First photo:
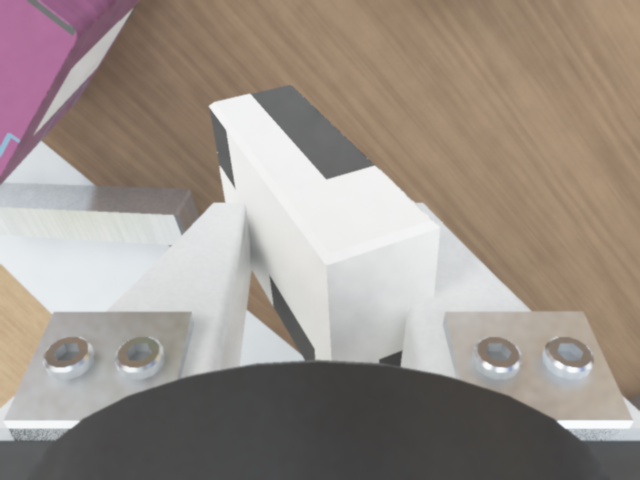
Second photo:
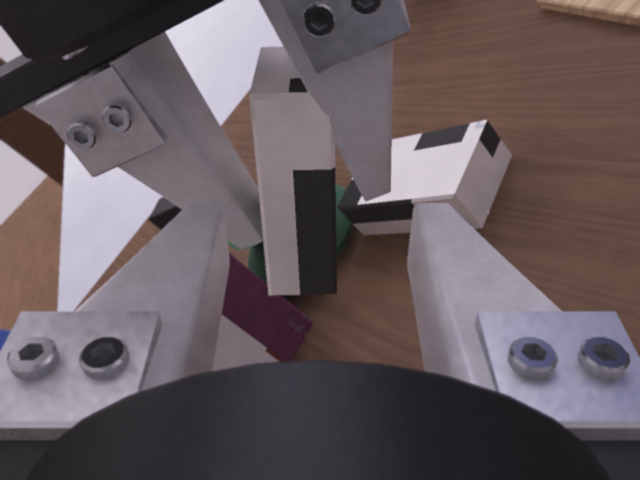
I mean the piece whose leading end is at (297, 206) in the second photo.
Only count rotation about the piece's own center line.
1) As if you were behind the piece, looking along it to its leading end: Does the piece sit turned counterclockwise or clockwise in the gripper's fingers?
counterclockwise

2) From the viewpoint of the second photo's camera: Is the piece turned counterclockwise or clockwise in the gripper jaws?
clockwise

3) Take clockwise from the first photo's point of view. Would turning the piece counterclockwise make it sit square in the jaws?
no

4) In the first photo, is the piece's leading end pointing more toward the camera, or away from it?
away
